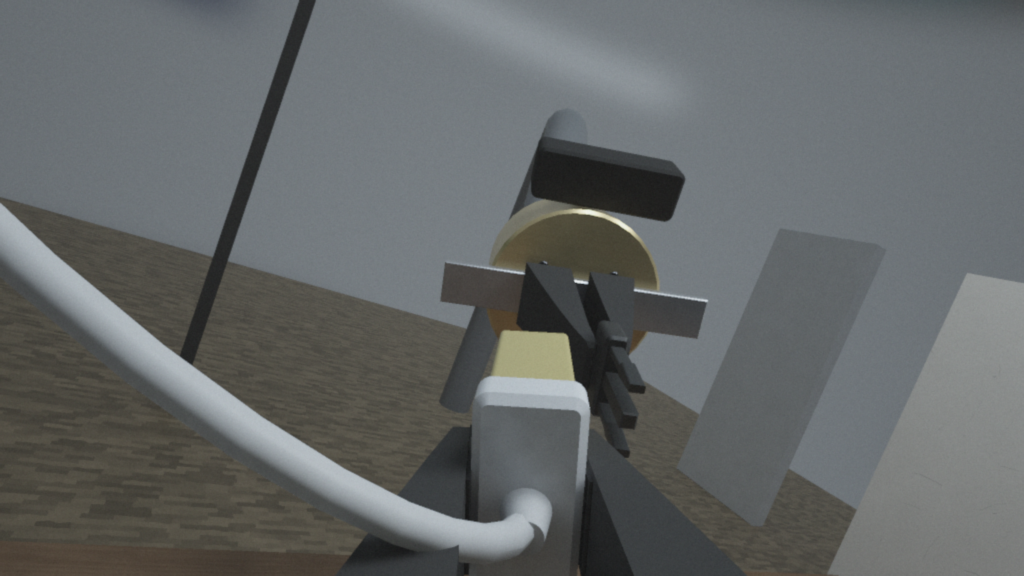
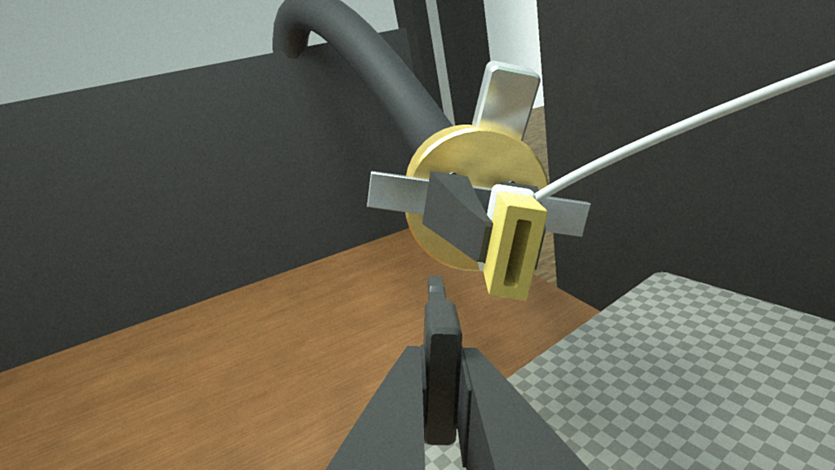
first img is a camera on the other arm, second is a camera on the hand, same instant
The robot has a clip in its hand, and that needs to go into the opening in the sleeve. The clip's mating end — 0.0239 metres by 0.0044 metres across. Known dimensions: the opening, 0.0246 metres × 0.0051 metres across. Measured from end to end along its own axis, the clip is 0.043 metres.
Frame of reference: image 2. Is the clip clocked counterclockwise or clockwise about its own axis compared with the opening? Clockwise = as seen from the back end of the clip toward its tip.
Counterclockwise

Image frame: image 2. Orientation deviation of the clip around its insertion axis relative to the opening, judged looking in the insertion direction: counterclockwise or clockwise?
counterclockwise

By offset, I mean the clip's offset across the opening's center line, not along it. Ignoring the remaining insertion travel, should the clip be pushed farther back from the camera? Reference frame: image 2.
No.

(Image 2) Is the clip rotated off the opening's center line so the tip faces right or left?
Left

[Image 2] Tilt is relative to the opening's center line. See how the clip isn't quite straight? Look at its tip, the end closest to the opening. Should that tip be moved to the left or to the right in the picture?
Right

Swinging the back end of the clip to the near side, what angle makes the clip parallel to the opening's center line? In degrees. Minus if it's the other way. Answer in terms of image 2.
-1
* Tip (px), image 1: (629, 421)
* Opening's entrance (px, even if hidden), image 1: (530, 405)
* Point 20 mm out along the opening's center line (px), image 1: (532, 371)
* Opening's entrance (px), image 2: (517, 254)
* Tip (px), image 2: (433, 309)
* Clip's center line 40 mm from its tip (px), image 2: (441, 383)
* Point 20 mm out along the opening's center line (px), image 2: (527, 273)
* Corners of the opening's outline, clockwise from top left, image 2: (517, 218), (532, 221), (517, 287), (502, 285)
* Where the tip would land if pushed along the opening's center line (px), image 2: (435, 280)
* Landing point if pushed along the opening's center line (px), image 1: (647, 474)

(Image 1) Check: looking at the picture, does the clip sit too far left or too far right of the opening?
Too far right

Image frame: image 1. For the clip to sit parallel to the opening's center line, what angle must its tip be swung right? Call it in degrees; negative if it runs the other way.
-3
